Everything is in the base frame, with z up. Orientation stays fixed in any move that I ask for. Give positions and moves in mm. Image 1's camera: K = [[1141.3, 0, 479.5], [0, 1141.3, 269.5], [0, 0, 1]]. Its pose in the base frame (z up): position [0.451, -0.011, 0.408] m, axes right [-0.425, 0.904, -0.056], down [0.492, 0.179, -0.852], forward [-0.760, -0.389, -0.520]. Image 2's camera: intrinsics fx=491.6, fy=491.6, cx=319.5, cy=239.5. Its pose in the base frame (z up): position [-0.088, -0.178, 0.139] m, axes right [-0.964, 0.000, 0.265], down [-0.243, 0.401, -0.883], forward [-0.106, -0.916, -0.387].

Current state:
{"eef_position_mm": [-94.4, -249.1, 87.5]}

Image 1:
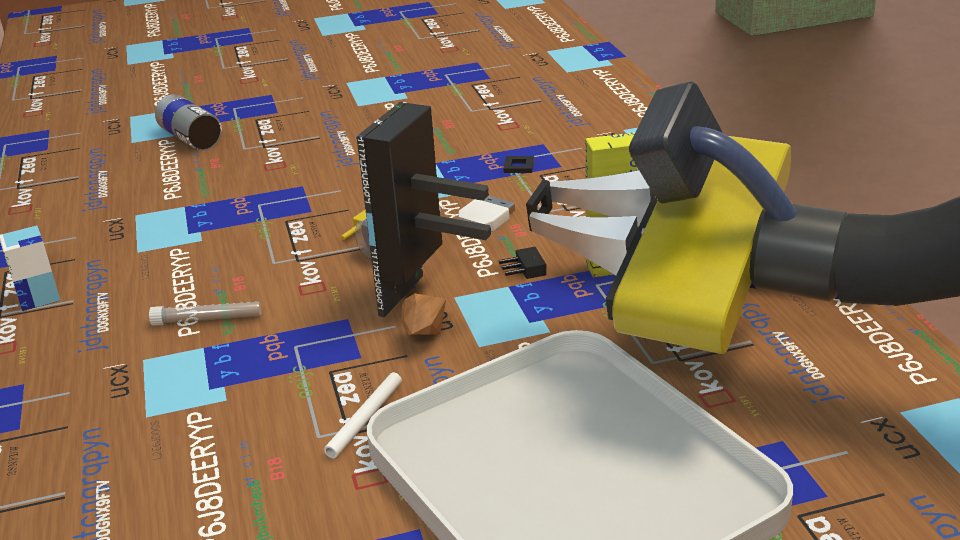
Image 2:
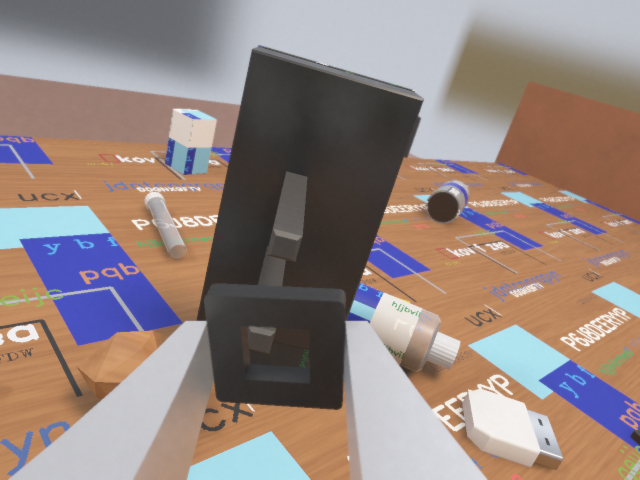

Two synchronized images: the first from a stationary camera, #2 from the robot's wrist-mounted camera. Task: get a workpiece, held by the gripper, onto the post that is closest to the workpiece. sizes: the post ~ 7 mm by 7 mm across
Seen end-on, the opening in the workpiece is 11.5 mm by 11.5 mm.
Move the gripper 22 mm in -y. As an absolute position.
[-94.4, -271.1, 87.5]

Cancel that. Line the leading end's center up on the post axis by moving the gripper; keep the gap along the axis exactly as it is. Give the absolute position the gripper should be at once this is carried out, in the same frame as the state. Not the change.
[-92.1, -249.1, 91.1]
